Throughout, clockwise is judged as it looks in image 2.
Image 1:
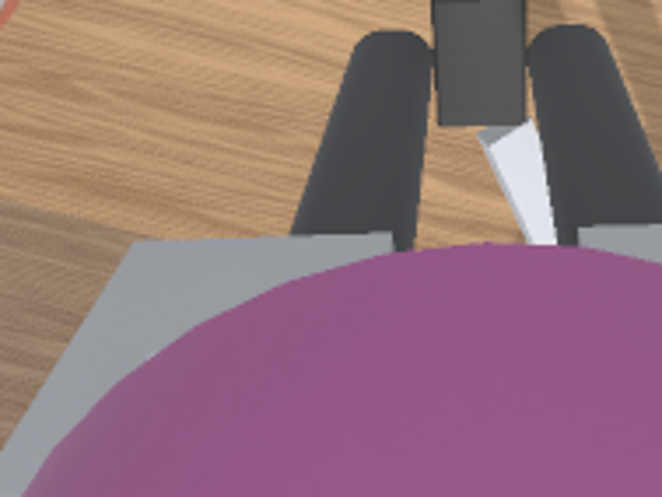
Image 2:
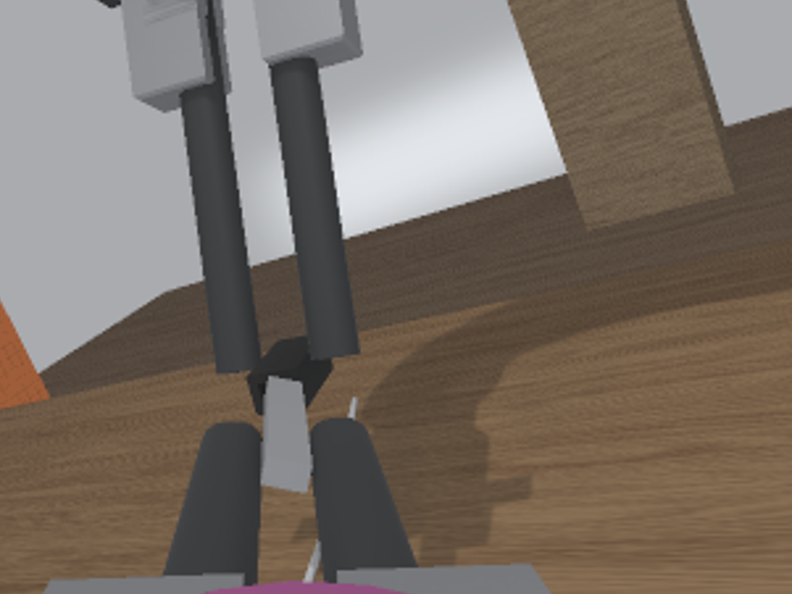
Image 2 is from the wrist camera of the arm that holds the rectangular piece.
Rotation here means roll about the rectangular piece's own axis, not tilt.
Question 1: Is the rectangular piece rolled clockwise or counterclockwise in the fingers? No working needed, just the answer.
clockwise
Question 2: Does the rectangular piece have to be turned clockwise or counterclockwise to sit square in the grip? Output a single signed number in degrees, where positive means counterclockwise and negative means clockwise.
13
